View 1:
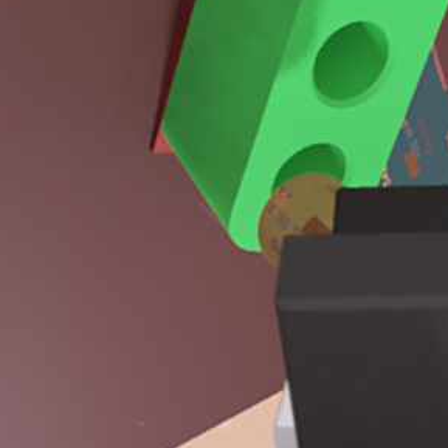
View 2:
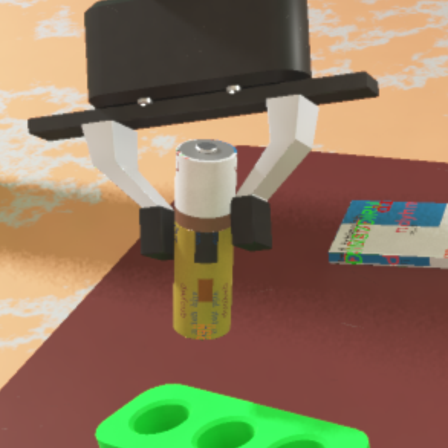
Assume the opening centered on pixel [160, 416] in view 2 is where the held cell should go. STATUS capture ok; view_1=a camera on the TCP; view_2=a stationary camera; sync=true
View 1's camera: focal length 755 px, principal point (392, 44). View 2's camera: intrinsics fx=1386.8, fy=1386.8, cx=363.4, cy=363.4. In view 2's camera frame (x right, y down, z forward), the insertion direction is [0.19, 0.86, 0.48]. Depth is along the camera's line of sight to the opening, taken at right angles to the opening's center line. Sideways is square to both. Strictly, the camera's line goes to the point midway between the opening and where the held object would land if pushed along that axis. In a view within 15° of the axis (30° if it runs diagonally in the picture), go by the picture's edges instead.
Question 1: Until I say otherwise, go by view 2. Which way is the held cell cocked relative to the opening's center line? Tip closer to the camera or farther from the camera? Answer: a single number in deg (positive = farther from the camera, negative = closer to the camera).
5
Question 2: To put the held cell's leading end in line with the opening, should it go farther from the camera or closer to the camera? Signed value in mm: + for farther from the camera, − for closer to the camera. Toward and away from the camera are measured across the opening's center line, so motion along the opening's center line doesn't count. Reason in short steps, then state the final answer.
View 2: tip at (201, 326), opening at (160, 416)
View 1: tip at (305, 221), opening at (312, 182)
Let g be the gap along the axis, d the offset away from view 2's camera, and s the offset to the right in view 2
s ≈ 24.2 mm
In view 2 it looks 27.2 mm out along the axis: 0.88 g + 0.48 d - 0.01 s = 27.2
In view 1 it looks -6.2 mm across the axis (right is positive): -1.0 d - 0.03 s = -6.2
Solving: g = 28.2 mm, d = 5.5 mm
Final answer: -5.5
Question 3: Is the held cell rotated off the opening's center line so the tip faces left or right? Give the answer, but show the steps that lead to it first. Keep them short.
Tip at (201, 326)
50 mm back along its center line: (205, 202)
If it were straight, that would be at (167, 203)
The difference has a component of 36.4 px right
At about 2.85 px/mm, that's 36.4 / 2.85 = 12.8 mm
Its back end leans asin(12.8 / 50) = 15° that way, so its tip points left
Final answer: Left
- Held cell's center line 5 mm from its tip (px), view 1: (315, 231)
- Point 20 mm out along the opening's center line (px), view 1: (354, 230)
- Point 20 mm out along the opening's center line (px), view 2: (146, 370)
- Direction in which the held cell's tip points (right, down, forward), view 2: [-0.08, 0.86, 0.51]
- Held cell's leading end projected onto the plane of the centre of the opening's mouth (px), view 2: (220, 391)
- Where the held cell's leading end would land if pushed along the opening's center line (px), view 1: (246, 147)
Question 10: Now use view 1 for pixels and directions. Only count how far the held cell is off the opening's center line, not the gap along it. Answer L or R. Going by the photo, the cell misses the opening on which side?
L
